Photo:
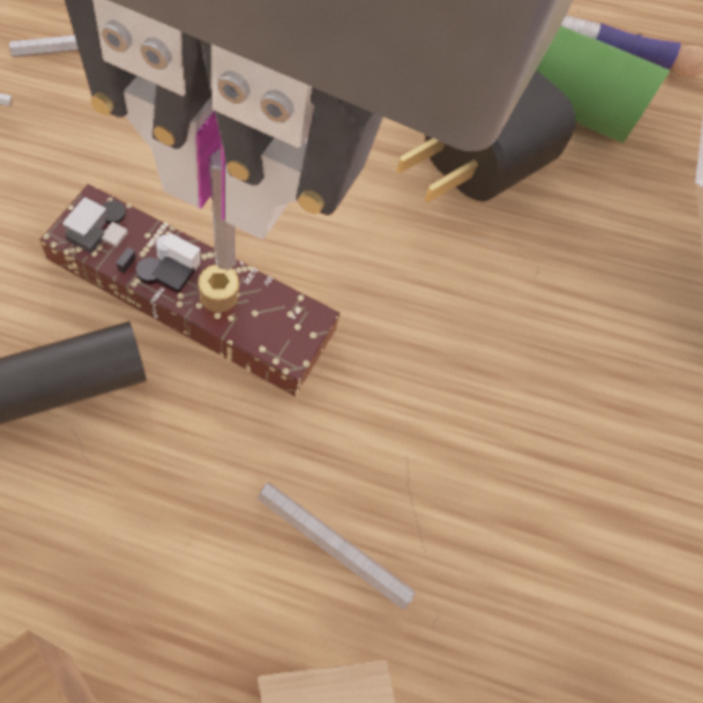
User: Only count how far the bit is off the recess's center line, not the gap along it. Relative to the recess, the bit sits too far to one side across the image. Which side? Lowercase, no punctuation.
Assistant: right

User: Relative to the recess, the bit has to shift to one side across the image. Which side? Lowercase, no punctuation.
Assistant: left

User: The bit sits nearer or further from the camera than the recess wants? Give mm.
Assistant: Nearer, 1 mm.

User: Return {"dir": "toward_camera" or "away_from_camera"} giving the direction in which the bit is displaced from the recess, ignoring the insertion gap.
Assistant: {"dir": "toward_camera"}

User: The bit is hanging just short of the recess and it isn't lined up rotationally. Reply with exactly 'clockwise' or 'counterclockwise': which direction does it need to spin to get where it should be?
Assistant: counterclockwise

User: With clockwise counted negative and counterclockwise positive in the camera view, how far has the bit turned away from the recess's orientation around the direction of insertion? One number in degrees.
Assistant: -16°

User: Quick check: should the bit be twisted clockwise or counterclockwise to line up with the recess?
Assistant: counterclockwise

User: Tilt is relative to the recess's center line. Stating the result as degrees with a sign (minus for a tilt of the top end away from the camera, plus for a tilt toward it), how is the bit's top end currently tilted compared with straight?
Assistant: +2°
